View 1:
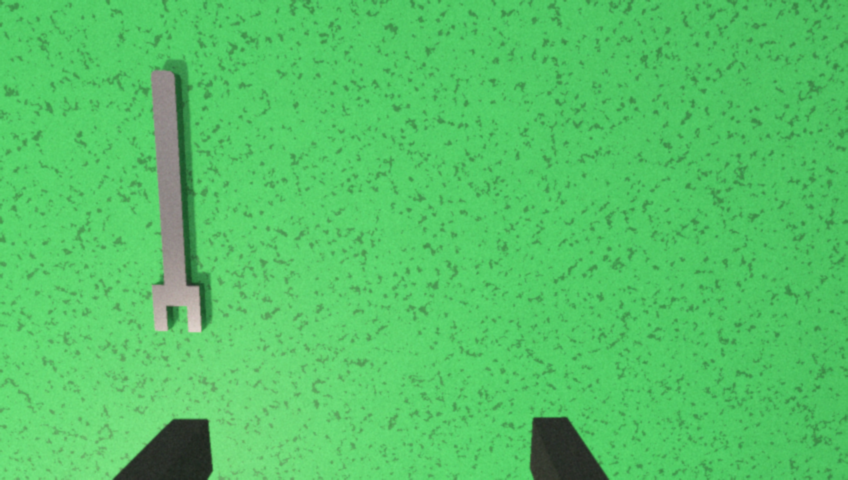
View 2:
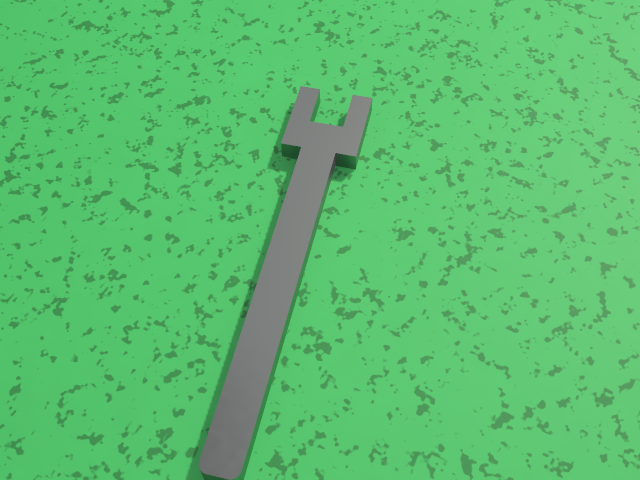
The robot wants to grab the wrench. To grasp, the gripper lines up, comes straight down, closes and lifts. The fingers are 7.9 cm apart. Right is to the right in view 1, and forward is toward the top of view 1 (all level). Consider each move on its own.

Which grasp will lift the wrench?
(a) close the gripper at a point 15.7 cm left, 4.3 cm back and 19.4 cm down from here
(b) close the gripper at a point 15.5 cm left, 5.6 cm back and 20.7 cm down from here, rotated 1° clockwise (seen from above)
(b)

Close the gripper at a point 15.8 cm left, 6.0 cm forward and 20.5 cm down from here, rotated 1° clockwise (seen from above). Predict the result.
It's held firmly, and lifts cleanly.

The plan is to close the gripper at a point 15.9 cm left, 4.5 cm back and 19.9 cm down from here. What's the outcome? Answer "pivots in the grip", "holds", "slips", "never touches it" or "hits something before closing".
never touches it

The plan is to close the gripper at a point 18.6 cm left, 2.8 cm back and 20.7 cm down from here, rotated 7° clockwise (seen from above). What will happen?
A finger hits the wrench on the way in.
